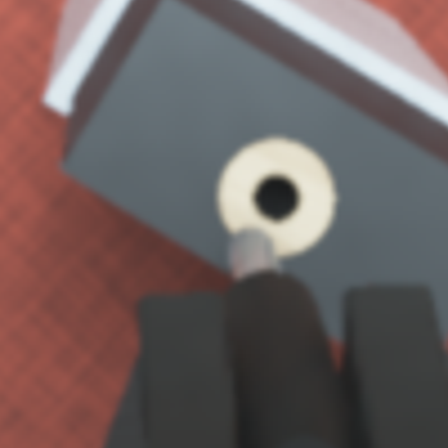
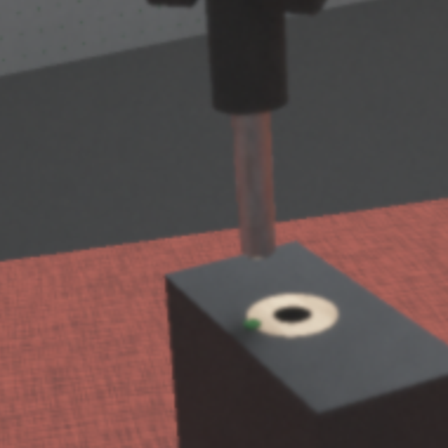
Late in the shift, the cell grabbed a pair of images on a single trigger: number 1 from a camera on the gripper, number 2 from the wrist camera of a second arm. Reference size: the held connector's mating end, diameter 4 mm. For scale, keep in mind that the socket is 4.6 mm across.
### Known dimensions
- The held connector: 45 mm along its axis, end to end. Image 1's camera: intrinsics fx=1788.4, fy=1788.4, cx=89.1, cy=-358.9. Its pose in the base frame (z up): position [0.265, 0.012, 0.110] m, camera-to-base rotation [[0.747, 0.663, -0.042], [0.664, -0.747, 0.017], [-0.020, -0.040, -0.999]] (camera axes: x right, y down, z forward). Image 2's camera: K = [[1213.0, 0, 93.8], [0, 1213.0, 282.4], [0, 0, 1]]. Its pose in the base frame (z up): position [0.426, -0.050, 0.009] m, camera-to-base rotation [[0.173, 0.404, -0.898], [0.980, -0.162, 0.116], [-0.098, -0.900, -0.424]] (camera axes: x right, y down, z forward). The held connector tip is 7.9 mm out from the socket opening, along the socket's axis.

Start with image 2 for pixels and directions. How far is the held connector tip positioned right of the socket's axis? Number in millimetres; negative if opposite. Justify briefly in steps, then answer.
Tip at (258, 254), socket at (292, 314)
Gap along the axis ≈ 7.9 mm
Pushed straight in, it lands at (261, 316)
Its miss has a component of 30.9 px left
Scale that way ≈ 8.74 px/mm
Offset = 30.9 / 8.74 = 3.5 mm
So: -3.5

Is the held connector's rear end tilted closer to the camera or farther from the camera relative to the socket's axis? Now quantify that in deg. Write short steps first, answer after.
Tip at (258, 254)
20 mm back along its center line: (249, 84)
If it were straight, that would be at (250, 82)
The difference has a component of 1.3 px closer to the camera
At about 2.7 px/mm, that's 1.3 / 2.7 = 0.5 mm
Its rear end leans asin(0.5 / 20) = 1° that way, so its tip points farther from the camera
So: closer, 1°

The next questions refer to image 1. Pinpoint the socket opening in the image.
(276, 197)

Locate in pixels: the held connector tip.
(251, 246)

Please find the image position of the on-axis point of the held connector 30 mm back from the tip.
(283, 383)

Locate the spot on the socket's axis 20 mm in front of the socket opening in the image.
(297, 264)

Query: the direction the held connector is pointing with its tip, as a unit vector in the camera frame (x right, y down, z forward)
[0.02, 0.01, 1.00]

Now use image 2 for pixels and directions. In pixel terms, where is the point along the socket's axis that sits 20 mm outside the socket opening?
(286, 151)

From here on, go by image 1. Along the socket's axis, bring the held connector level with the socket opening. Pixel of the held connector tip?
(245, 220)
